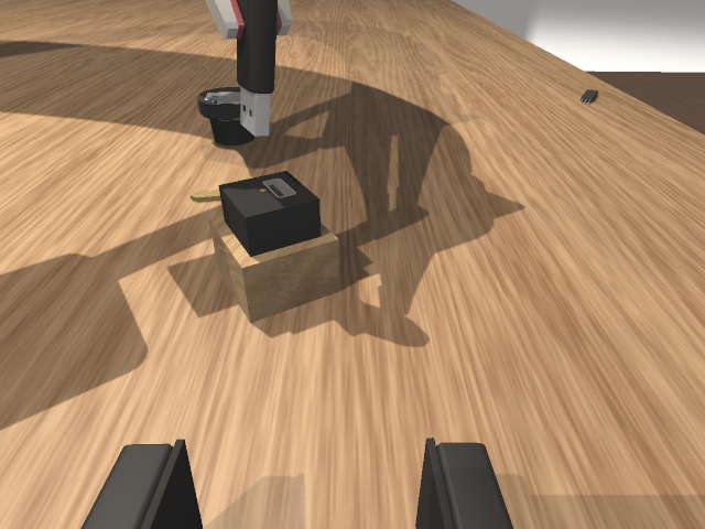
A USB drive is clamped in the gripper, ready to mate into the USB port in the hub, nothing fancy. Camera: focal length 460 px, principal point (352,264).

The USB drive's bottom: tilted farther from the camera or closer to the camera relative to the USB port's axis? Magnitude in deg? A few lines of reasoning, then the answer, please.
If it were straight, the USB drive would be seen about 72° from end-on
It's seen about 74° from end-on
Its tail end leans 74 - 72 = 2° farther from the camera, so its bottom points closer to the camera
So: closer, 2 degrees

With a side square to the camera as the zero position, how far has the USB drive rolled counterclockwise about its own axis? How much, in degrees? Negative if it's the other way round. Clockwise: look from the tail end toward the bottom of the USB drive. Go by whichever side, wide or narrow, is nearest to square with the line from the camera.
21

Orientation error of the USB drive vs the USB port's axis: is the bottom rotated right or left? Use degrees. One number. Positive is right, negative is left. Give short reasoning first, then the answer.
Bottom at (254,130)
30 mm back along its center line: (256,16)
If it were straight, that would be at (241,16)
The difference has a component of 15.1 px right
At about 3.89 px/mm, that's 15.1 / 3.89 = 3.9 mm
Its tail end leans asin(3.9 / 30) = 7° that way, so its bottom points left
So: -7

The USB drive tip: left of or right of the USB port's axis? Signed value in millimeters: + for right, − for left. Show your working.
Bottom at (254,130), USB port at (279,187)
Gap along the axis ≈ 19.2 mm
Pushed straight in, it lands at (261,189)
Its miss has a component of 18.2 px left
Scale that way ≈ 3.15 px/mm
Offset = 18.2 / 3.15 = 5.8 mm
So: -5.8
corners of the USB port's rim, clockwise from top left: (264,182), (278,178), (294,193), (279,197)
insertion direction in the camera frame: [-0.01, 0.82, 0.57]
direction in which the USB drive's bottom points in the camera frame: [-0.13, 0.85, 0.52]
